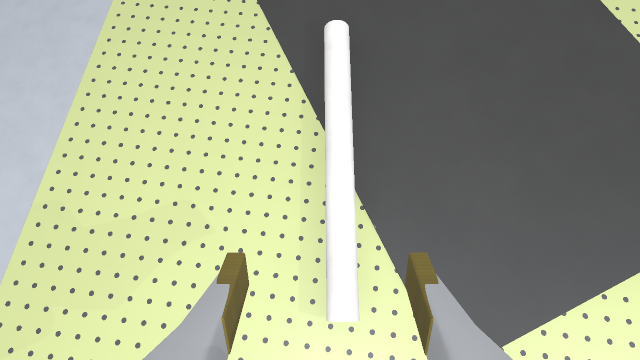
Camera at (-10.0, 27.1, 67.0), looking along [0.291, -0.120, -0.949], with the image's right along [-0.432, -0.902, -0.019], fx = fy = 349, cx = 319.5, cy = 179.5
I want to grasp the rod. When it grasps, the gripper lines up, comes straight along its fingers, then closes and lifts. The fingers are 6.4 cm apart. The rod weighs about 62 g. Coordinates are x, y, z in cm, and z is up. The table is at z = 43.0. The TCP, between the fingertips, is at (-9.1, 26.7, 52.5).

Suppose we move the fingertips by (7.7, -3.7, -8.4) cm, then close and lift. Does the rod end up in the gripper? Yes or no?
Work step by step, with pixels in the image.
Open fingertips: (280, 154) and (370, 153)
Their height above the table: 1.1 cm
Way in: clear.
The fingers overlap it by 2.0 cm from their tips.
Width at the pads: 2.0 cm
Once gripped, the pads press on it head-on.
Weight: about 62 g
Center of mass: (339, 154)
The pads can hold that.
Answer: Yes
